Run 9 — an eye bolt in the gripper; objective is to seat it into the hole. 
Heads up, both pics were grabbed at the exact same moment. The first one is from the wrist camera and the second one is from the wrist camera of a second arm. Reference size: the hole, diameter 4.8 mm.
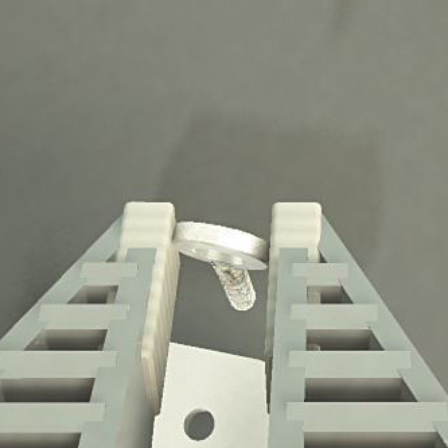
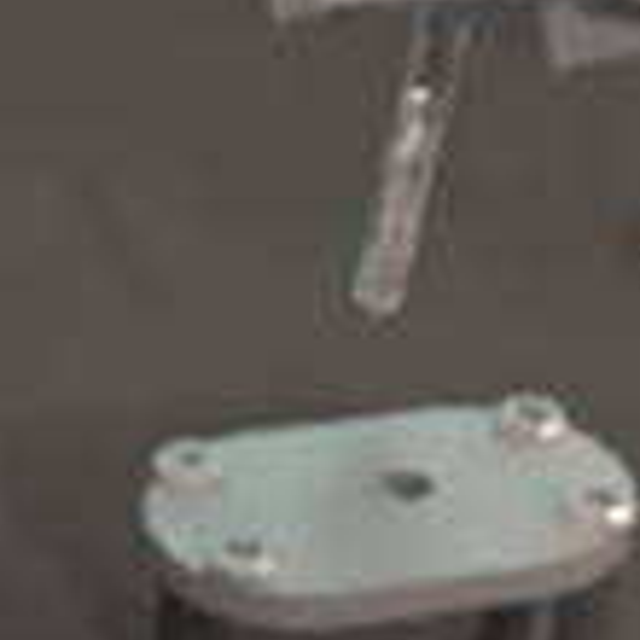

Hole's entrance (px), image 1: (199, 424)
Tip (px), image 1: (242, 298)
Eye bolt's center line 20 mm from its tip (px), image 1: (233, 274)
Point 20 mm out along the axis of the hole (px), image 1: (169, 403)
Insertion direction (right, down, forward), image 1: [0.09, 0.42, 0.90]
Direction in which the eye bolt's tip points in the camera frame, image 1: [-0.02, 0.34, 0.94]
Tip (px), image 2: (376, 302)
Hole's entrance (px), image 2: (406, 484)
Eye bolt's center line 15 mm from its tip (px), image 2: (412, 152)
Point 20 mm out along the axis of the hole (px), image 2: (425, 274)
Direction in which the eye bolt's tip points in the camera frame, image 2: [-0.16, 0.81, 0.56]
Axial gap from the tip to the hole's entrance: 7.4 mm
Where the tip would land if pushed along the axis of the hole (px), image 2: (370, 375)
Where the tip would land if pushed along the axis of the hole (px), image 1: (250, 309)
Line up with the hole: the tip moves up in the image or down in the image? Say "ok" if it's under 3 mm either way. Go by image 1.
Down
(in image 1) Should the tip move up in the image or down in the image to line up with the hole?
Down
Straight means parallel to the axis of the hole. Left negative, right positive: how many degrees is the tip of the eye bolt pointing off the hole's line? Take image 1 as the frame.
-6.3°
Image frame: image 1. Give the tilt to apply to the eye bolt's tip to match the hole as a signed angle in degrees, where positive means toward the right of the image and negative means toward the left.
+6.3°
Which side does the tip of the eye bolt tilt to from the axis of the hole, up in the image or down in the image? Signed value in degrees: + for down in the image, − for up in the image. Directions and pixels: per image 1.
-5.0
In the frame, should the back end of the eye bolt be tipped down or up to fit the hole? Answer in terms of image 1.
up
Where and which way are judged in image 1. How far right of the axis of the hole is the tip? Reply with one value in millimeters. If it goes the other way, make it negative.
7.3
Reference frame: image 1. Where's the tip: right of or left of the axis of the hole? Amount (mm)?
Right, 7.3 mm
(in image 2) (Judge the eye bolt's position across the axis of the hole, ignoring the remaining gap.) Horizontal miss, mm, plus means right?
-4.0 mm
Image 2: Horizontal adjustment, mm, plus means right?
4.0 mm
